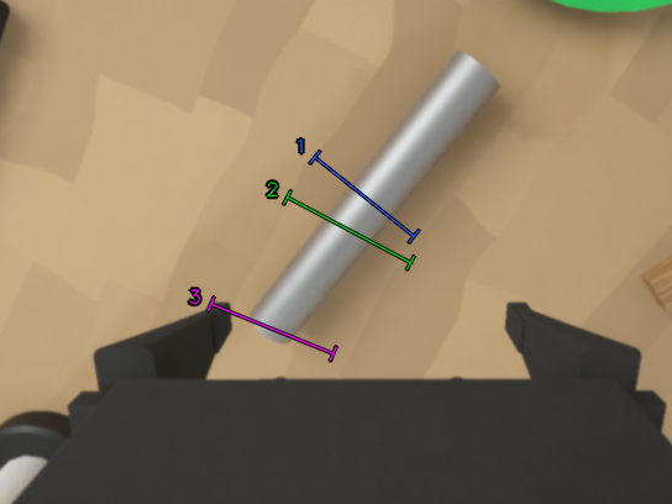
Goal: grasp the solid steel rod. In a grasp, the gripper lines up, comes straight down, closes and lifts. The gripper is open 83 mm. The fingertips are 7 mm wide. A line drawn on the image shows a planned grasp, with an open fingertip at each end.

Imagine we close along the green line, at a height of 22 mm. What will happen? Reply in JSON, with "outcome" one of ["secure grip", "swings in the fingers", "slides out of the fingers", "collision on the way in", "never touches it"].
{"outcome": "slides out of the fingers"}
